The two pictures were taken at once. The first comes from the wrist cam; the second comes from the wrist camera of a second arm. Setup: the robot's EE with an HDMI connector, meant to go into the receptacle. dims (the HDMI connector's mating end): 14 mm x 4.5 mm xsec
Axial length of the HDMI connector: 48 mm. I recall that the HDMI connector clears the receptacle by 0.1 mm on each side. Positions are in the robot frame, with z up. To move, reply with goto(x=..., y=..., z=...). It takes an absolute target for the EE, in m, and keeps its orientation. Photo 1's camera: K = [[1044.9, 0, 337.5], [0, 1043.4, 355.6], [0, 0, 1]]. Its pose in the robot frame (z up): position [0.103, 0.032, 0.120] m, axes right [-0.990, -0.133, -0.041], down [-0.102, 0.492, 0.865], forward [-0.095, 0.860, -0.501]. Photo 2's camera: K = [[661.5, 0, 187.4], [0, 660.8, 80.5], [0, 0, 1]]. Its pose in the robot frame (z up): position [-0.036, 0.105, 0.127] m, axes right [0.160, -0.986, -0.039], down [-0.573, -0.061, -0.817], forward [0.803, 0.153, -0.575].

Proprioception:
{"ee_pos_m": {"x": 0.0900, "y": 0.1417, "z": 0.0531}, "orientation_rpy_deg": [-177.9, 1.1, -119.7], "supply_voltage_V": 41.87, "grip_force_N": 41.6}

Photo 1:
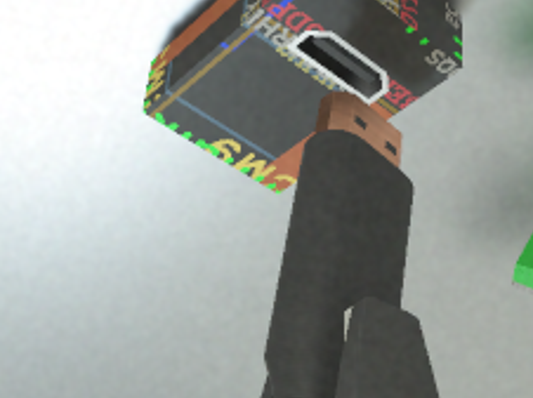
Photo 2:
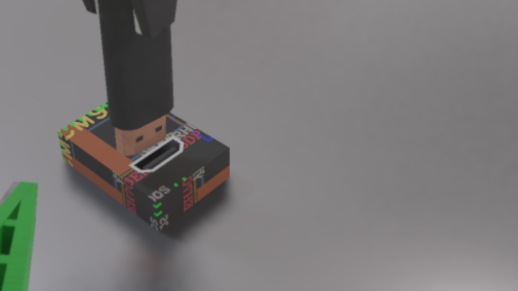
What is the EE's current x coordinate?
0.0900
